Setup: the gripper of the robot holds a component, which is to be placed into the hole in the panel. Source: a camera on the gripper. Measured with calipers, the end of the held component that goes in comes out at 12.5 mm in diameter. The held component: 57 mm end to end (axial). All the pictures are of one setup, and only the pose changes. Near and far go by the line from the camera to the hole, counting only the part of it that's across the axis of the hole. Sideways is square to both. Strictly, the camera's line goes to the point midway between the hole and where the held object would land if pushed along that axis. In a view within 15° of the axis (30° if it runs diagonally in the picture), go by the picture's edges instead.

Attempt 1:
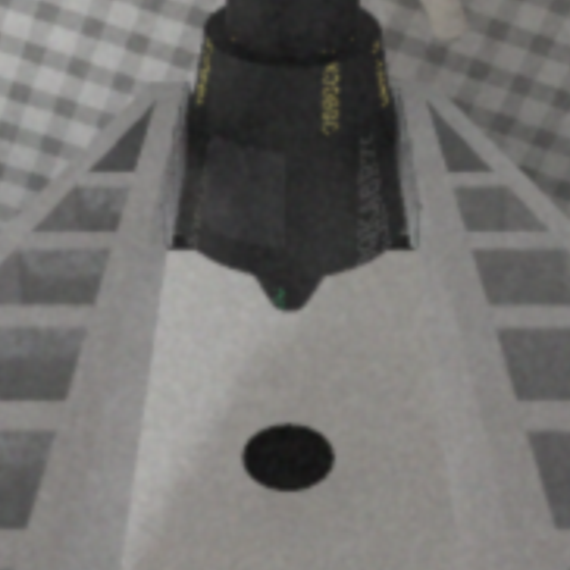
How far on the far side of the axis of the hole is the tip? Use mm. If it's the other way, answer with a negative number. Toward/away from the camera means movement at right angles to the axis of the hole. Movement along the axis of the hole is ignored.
-3.0

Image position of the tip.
(289, 299)

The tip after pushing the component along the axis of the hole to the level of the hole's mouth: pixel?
(289, 472)

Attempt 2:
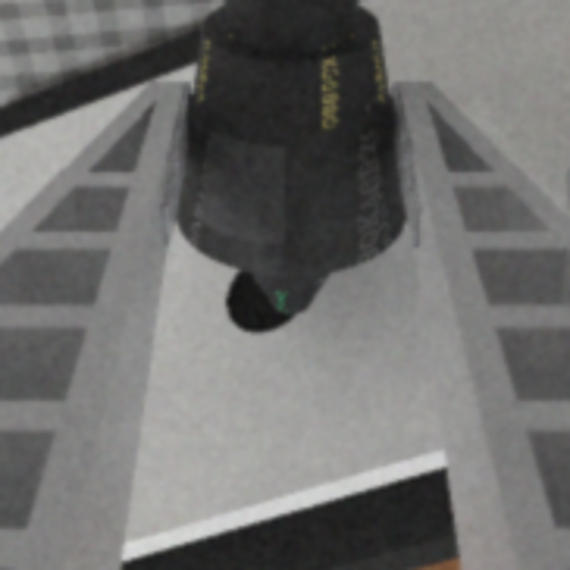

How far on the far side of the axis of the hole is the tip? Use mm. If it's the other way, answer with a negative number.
-6.6

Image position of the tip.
(291, 302)

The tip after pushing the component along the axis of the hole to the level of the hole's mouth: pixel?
(299, 313)

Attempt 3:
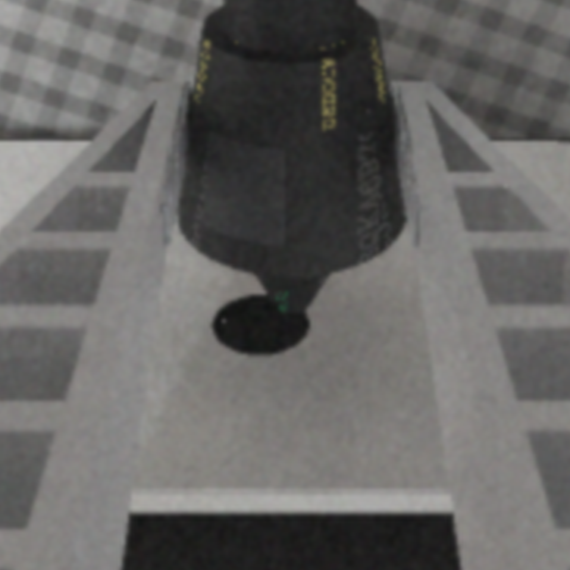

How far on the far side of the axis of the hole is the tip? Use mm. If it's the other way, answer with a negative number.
-2.7

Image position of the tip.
(292, 301)

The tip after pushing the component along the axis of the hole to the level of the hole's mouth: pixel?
(292, 336)
